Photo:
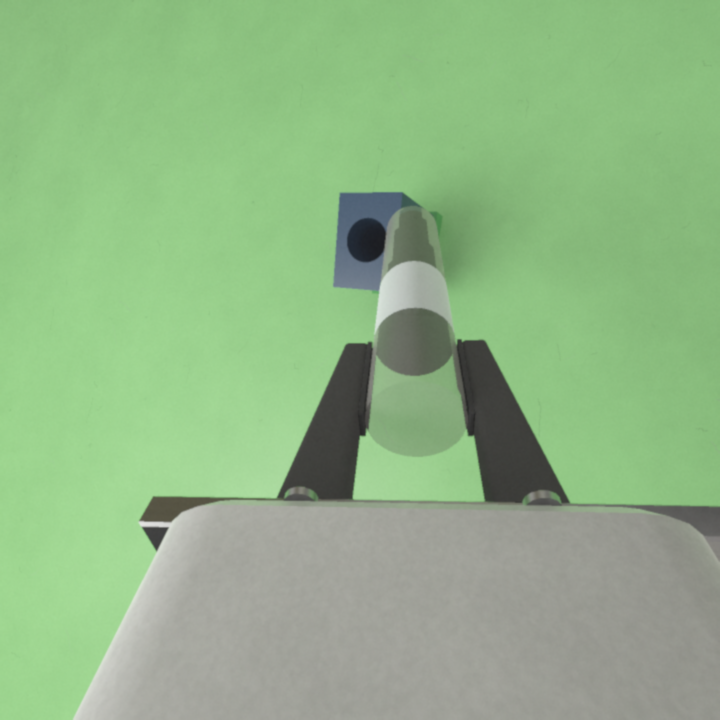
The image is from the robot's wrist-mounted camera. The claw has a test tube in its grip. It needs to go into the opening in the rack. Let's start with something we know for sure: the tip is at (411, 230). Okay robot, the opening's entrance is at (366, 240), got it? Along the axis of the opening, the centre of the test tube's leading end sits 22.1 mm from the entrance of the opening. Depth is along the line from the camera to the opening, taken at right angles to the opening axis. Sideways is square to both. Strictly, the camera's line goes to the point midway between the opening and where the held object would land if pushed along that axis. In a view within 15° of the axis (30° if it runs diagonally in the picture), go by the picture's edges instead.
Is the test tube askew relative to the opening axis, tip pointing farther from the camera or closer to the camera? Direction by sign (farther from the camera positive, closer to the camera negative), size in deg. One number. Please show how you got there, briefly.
Tip at (411, 230)
50 mm back along its center line: (412, 277)
If it were straight, that would be at (369, 208)
The difference has a component of 57.7 px closer to the camera
At about 2.69 px/mm, that's 57.7 / 2.69 = 21.4 mm
Its tail end leans asin(21.4 / 50) = 25° that way, so its tip points farther from the camera
So: 25
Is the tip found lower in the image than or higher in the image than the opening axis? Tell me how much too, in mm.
12.2 mm higher
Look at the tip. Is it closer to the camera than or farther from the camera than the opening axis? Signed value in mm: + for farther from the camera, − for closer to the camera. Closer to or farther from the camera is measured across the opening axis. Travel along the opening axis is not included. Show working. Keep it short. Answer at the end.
Tip at (411, 230), opening at (366, 240)
Gap along the axis ≈ 22.1 mm
Pushed straight in, it lands at (424, 237)
Its miss has a component of 52.7 px closer to the camera
Scale that way ≈ 1.85 px/mm
Offset = 52.7 / 1.85 = 28.5 mm
So: -28.5
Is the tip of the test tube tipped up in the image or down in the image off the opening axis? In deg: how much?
19 deg up
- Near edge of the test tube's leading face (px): (433, 235)
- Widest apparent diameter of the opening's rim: 45 px
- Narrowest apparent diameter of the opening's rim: 40 px
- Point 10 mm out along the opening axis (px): (358, 237)
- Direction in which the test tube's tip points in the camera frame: [0.09, -0.57, 0.82]
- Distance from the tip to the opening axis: 30.9 mm
